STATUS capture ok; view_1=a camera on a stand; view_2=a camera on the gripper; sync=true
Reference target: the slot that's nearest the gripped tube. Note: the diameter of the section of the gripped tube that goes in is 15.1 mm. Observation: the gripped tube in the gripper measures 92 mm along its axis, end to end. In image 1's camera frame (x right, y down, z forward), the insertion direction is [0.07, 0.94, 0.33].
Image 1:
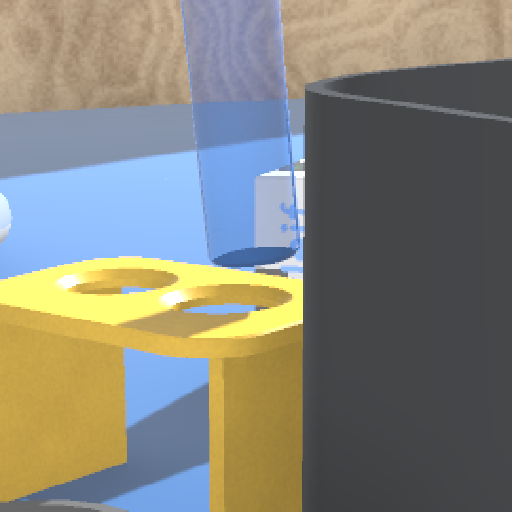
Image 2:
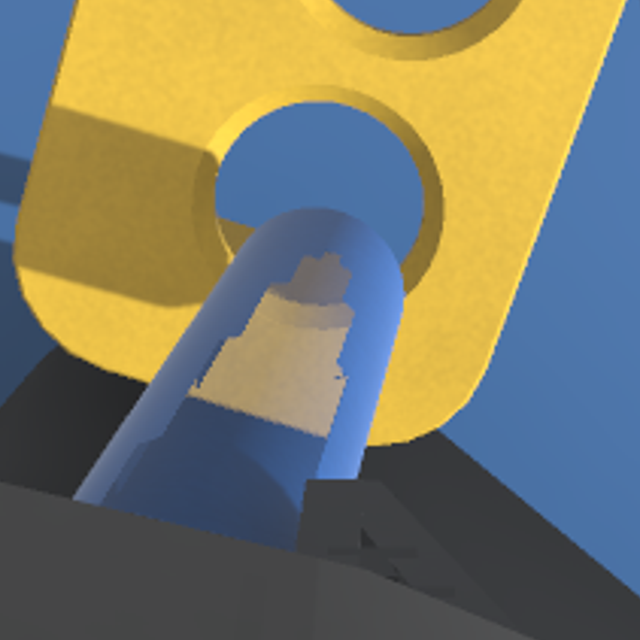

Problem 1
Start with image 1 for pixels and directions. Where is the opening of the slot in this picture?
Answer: [225, 298]

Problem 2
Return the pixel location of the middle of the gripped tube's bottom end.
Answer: [254, 256]

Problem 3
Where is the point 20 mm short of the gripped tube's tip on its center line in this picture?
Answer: [242, 135]

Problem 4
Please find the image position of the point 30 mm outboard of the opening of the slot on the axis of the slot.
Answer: [224, 117]

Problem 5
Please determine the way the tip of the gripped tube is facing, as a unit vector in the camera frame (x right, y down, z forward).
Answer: [0.16, 0.92, 0.35]

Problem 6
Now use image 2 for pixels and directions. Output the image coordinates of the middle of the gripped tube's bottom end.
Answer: [317, 291]

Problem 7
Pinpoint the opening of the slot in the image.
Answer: [318, 210]

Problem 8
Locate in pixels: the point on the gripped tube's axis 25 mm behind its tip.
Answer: [279, 374]

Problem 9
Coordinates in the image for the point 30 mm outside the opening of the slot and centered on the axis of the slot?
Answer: [302, 321]

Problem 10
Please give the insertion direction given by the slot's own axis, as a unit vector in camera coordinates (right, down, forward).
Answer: [0.00, -0.40, 0.92]

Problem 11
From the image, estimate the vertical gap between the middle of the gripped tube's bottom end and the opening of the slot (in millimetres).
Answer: 7.3

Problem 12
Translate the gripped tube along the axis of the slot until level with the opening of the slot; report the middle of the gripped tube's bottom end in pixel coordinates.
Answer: [320, 266]

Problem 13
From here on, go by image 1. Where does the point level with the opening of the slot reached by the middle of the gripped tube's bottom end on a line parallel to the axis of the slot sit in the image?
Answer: [254, 300]

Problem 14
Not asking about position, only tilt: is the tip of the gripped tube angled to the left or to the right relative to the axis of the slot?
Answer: Right

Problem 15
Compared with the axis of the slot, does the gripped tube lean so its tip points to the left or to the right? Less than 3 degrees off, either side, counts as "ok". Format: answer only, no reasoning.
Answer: Right

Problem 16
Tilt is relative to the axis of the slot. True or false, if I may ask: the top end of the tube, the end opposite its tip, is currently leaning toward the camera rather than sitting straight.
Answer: True

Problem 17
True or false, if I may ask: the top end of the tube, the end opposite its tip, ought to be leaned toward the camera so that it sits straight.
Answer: False

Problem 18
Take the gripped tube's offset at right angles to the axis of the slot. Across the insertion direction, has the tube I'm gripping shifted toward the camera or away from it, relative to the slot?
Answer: It has shifted toward the camera.

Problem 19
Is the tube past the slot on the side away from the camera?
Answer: No
